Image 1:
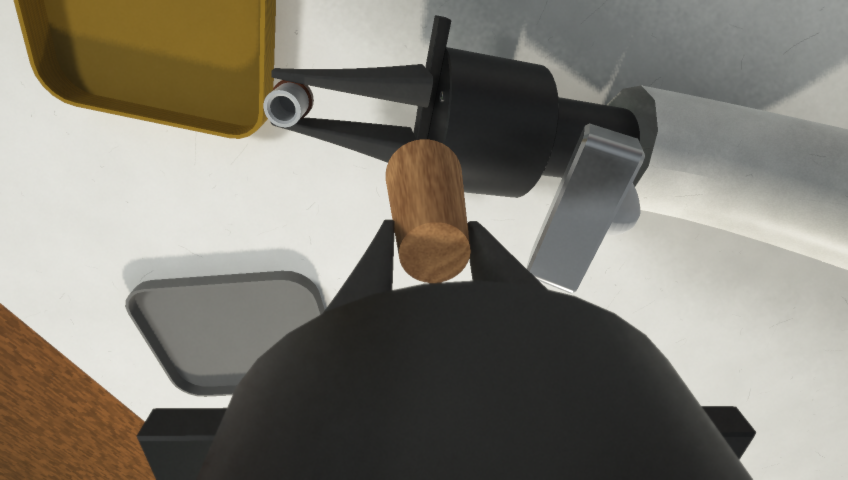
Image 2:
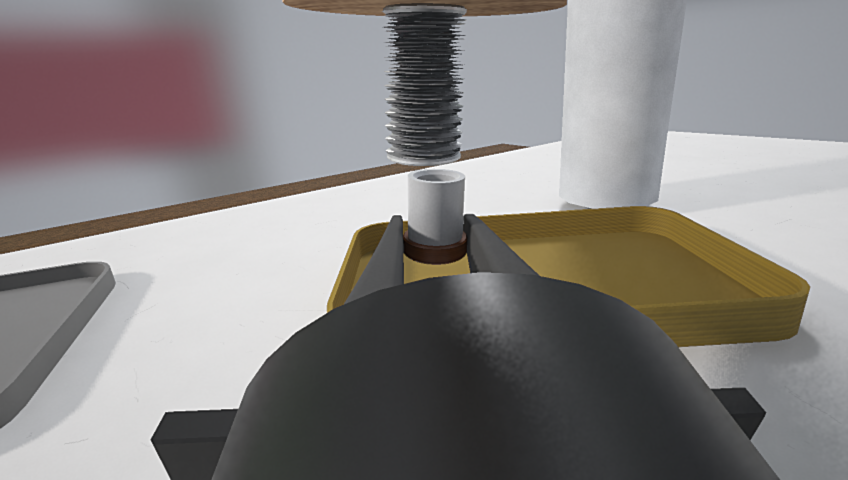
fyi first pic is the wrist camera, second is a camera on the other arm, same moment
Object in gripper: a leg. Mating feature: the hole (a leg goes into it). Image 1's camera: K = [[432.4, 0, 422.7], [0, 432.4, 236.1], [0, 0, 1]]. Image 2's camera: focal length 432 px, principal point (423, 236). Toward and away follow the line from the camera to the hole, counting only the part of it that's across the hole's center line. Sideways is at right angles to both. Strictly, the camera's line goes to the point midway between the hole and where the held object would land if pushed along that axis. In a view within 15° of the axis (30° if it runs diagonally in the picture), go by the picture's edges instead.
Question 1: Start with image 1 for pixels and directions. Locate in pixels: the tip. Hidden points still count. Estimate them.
(421, 161)

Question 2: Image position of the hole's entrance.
(282, 109)

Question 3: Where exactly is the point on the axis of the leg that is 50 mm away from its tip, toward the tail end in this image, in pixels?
(428, 212)

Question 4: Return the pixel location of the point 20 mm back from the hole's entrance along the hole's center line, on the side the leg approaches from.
(270, 120)

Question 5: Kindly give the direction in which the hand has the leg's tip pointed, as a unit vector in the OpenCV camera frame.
[-0.05, -0.50, 0.86]

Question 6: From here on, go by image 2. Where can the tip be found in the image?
(423, 157)

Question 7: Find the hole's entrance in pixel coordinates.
(436, 175)

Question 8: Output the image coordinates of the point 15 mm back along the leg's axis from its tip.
(424, 30)

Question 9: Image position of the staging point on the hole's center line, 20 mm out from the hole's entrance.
(437, 102)

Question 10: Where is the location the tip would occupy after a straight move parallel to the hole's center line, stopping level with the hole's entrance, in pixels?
(422, 284)

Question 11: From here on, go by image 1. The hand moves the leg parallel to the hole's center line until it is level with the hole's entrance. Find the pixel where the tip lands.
(420, 148)

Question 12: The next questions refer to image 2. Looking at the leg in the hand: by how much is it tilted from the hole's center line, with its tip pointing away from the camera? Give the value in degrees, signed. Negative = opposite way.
1

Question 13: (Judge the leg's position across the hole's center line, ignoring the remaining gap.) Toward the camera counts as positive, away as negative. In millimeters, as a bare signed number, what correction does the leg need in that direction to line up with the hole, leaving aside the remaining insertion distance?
-66

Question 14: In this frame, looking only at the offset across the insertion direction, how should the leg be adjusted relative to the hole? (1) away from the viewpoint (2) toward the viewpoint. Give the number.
1

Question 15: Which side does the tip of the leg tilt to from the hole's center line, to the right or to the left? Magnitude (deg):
0 degrees

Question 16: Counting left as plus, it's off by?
2 mm

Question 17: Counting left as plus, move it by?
-2 mm
